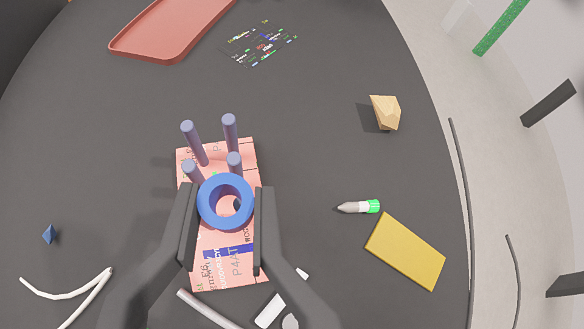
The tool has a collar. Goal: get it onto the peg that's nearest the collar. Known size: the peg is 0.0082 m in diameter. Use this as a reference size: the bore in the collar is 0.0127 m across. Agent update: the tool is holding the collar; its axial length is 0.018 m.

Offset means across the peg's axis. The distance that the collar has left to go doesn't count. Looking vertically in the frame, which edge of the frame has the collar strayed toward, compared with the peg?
The bottom edge
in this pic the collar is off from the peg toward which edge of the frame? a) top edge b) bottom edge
b
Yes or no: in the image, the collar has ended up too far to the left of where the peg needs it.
Yes
